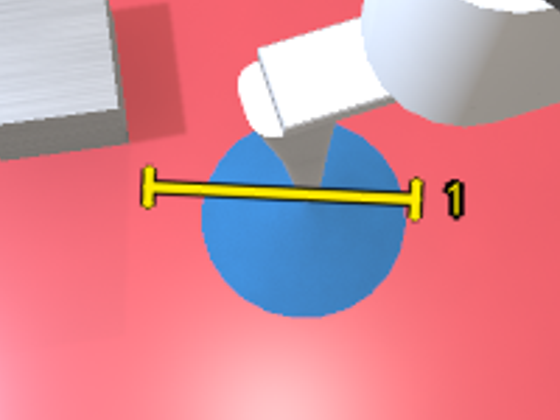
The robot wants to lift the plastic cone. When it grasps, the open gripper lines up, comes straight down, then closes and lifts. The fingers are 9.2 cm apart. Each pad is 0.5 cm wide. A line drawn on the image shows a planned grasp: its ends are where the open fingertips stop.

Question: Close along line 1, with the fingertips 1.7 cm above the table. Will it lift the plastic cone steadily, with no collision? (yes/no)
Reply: no
